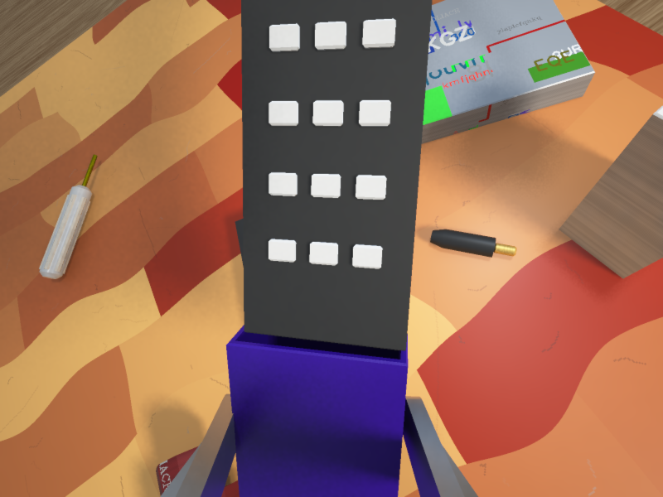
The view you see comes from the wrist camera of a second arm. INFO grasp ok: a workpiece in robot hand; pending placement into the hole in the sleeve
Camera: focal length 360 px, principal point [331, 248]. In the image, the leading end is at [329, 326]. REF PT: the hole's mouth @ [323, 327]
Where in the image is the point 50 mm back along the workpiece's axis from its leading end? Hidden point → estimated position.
[338, 70]
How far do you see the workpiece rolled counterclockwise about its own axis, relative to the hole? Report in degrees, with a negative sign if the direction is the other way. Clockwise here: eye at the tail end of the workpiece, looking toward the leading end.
0
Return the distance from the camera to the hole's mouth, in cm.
8.3 cm
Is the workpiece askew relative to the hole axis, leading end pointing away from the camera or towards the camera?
towards
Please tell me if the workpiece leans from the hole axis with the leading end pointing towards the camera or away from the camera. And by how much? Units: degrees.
towards, 7 degrees
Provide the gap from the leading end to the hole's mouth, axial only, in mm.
3.1 mm
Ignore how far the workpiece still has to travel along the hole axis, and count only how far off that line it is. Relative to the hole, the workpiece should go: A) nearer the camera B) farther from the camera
B
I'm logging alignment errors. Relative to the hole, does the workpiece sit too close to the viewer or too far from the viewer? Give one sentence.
It sits too close to the viewer.
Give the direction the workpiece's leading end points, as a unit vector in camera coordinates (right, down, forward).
[-0.03, 0.98, 0.17]
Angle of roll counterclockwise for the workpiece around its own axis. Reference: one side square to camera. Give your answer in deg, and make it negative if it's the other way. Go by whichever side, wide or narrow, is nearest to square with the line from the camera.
-11
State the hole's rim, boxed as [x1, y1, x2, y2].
[235, 303, 401, 359]
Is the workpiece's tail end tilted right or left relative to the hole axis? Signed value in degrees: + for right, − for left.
2
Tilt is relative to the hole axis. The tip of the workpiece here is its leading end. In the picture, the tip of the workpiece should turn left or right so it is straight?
right
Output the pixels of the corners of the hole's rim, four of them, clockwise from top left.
[266, 303], [401, 316], [400, 359], [235, 340]
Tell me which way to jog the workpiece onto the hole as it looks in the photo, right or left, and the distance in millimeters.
Left, 1.2 millimeters
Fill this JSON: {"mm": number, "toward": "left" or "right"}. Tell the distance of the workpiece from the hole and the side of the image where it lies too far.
{"mm": 1.2, "toward": "right"}
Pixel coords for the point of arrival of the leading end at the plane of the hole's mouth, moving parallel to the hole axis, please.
[329, 340]
